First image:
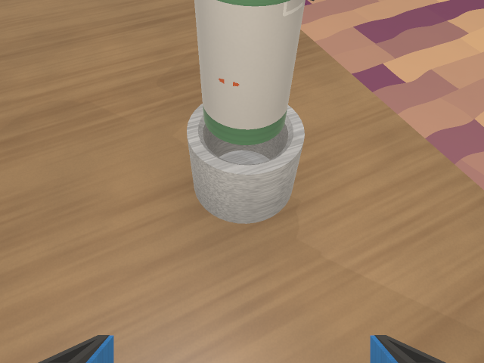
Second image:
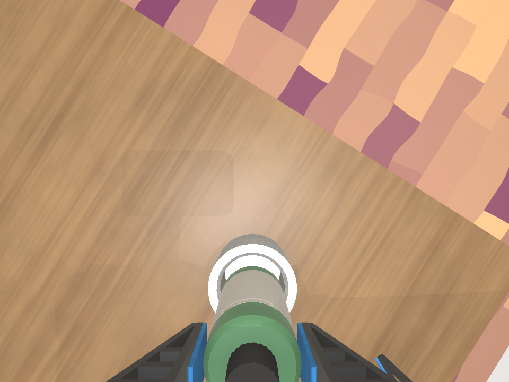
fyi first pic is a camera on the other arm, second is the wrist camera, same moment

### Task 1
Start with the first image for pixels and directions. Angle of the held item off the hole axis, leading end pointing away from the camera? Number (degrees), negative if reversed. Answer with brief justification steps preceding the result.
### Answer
If it were straight, the held item would be seen about 47° from end-on
It's seen about 47° from end-on
Its tail end leans 47 - 47 = 0°
So: 0

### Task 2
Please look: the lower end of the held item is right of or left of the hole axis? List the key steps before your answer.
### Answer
Leading end at [244, 119], hole at [245, 128]
Gap along the axis ≈ 6.8 mm
Pushed straight in, it lands at [244, 130]
Its miss has a component of 1.7 px left
Scale that way ≈ 2.3 px/mm
Offset = 1.7 / 2.3 = 0.7 mm
So: left

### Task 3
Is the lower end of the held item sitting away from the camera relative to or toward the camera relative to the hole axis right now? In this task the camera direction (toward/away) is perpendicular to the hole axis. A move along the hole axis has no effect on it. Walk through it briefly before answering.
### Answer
The first image: leading end at [244, 119], hole at [245, 128]
The second image: leading end at [252, 295], hole at [252, 288]
Let g be the gap along the axis, d the offset away from the first image's camera, and s the offset to the right in the first image
s ≈ -0.7 mm
In the first image it looks 4.0 mm out along the axis: 0.72 g + 0.7 d = 4.0
In the second image it looks 3.6 mm out along the axis: 0.31 g - 0.84 d - 0.44 s = 3.6
Solving: g = 6.9 mm, d = -1.4 mm
So: toward
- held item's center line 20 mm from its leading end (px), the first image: [246, 78]
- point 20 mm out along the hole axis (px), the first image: [247, 91]
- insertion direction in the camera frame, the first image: [-0.03, 0.61, 0.79]
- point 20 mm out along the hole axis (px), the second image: [252, 301]
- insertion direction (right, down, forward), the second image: [0.00, 0.00, 1.00]
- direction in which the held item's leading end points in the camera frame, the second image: [0.00, 0.00, 1.00]
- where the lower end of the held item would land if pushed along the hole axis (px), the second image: [252, 291]
